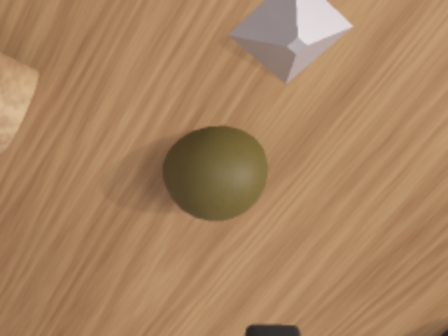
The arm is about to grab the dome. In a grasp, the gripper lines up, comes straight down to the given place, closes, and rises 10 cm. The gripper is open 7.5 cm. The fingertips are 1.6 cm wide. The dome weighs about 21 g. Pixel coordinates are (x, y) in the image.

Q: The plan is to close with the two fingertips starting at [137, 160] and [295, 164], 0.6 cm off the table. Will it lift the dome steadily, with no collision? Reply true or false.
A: true
